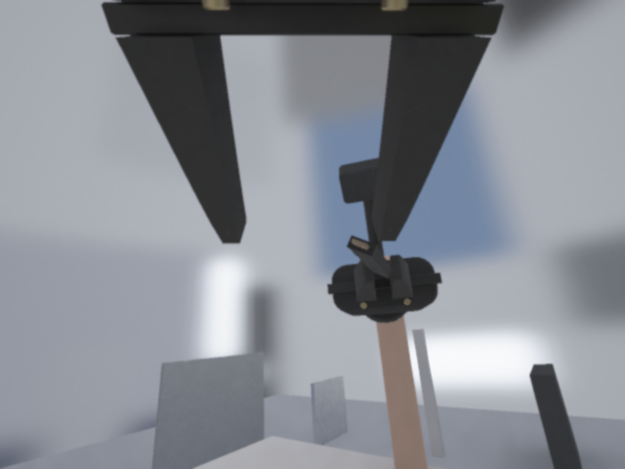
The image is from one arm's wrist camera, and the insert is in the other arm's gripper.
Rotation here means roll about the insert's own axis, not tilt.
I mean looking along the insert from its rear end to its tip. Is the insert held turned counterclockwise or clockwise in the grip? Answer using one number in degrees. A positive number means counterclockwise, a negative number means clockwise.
30

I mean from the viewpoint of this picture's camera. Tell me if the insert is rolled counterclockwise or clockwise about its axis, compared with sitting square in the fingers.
Clockwise

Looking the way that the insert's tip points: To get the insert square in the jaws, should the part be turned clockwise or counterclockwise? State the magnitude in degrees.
30° clockwise
